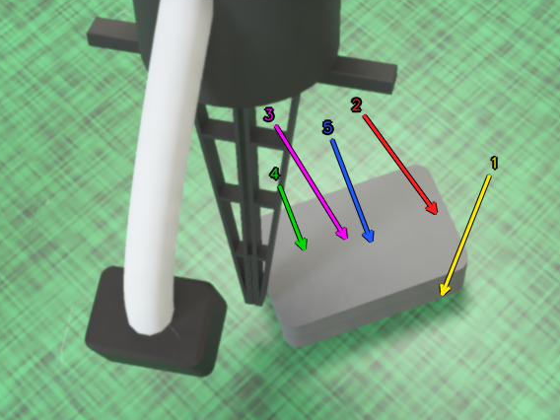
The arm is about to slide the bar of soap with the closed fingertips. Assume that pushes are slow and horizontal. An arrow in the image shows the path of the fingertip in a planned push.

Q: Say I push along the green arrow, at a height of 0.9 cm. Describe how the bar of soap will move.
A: It slides, and turns counterclockwise by about 15° (seen from above).
